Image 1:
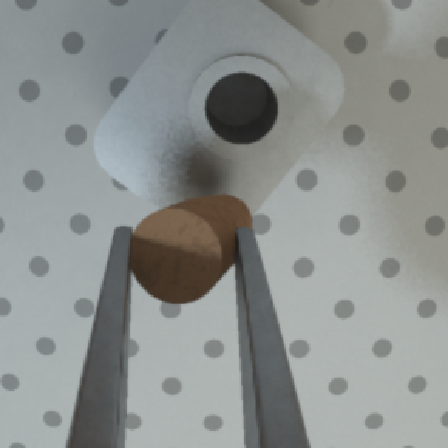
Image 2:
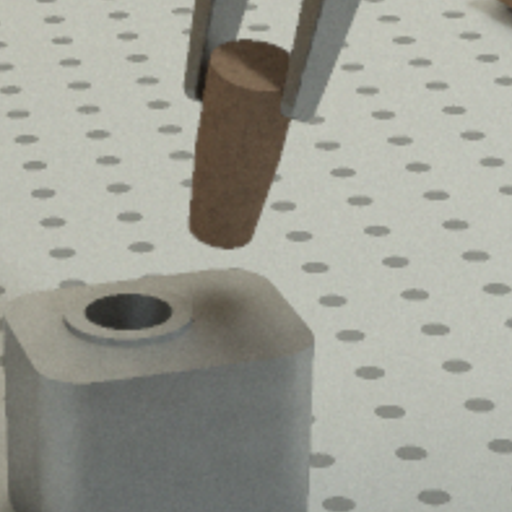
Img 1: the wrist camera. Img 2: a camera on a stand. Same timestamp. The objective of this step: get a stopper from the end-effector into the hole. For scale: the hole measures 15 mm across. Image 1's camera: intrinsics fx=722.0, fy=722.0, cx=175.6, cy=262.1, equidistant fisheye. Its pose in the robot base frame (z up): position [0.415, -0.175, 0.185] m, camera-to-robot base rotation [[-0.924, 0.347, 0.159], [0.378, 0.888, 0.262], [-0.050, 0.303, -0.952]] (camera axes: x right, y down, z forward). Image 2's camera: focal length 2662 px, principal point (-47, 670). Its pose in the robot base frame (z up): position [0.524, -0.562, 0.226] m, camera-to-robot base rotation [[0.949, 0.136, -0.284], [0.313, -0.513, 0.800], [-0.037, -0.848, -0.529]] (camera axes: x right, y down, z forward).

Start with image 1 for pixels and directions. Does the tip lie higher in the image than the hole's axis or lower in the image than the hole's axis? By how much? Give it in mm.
22.0 mm lower
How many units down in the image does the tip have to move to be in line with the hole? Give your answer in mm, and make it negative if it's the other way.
-22.0
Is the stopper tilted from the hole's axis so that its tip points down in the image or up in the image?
down
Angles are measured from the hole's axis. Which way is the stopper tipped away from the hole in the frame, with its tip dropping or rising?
dropping
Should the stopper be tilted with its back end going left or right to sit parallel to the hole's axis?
right
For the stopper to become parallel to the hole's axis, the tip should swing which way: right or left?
left
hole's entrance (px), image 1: (241, 108)
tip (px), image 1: (224, 222)
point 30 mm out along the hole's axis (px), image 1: (248, 125)
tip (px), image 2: (220, 229)
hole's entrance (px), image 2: (128, 311)
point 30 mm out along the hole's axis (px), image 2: (127, 143)
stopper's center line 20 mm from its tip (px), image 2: (242, 131)
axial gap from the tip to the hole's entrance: 8.2 mm
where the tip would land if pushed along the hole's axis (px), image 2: (219, 273)
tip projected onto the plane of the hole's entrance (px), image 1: (224, 212)
